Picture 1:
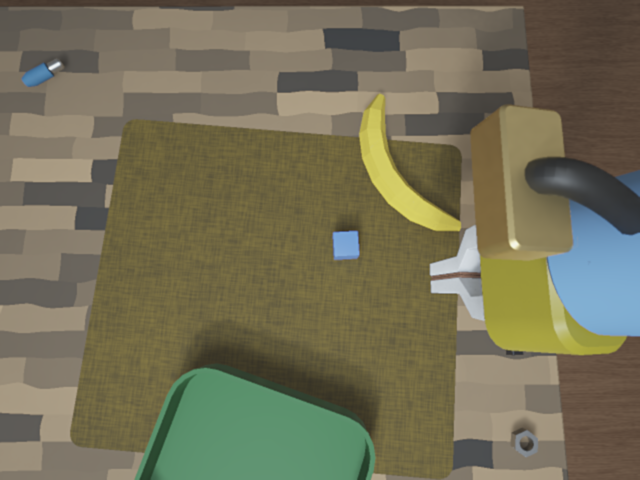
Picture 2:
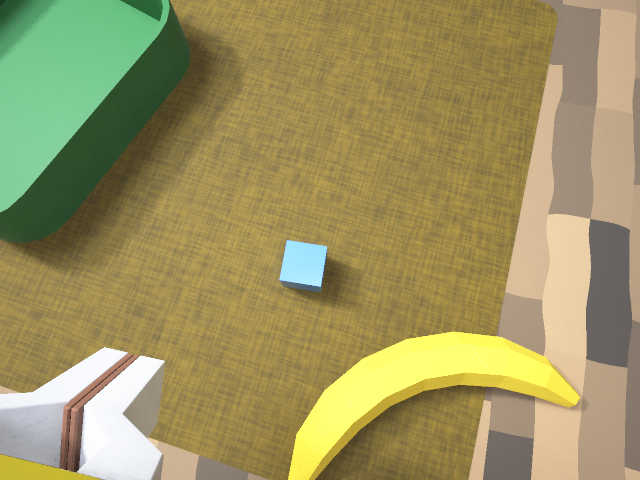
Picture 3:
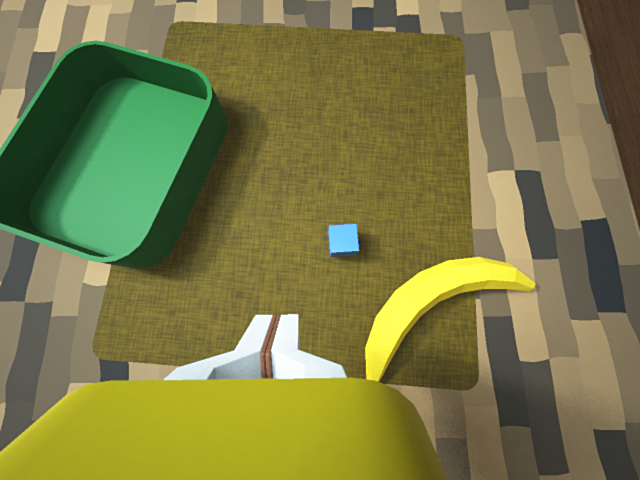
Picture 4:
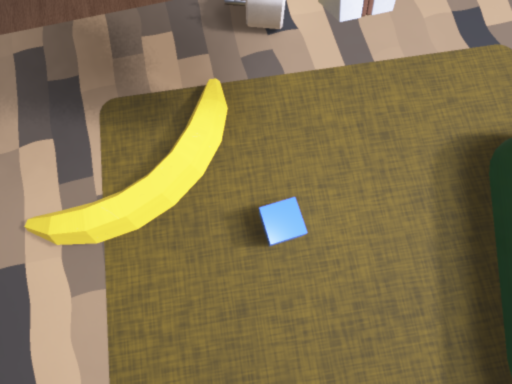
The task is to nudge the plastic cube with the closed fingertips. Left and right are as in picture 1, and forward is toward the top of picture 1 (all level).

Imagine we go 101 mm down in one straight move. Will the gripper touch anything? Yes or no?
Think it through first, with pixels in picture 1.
Path of the gripper's tip: [443, 278] to [413, 288]
Height above the table: 97 mm to -4 mm
After 92 mm, a finger hits the table at [425, 285].
Answer: Yes
